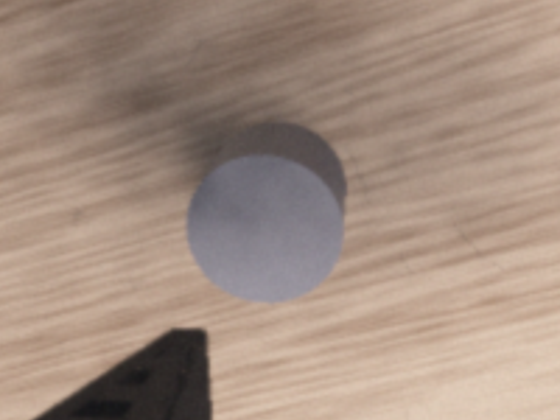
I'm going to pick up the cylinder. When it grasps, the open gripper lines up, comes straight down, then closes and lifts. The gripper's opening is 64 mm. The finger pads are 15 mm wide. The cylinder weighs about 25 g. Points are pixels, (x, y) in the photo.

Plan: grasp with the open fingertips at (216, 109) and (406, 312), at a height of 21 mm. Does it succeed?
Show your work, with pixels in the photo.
Way in: clear.
The fingers overlap it by 10 mm from their tips.
Width at the pads: 33 mm
Once gripped, the pads press on it head-on.
Weight: about 25 g
Center of mass: (272, 208), 8 mm horizontally from the middle of where it's gripped
The pads can hold that.
Answer: Yes.
